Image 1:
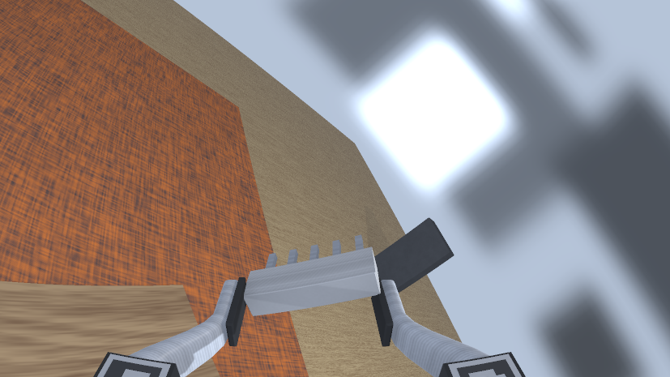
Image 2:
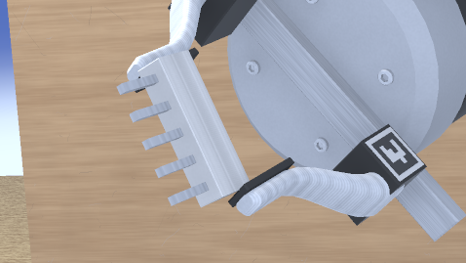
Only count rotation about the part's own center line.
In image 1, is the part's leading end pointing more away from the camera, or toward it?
away
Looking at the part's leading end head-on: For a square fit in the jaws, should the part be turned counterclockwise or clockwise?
counterclockwise
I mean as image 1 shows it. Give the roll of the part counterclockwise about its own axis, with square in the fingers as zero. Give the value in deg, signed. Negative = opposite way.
16
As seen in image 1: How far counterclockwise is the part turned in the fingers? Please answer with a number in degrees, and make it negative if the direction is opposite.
16
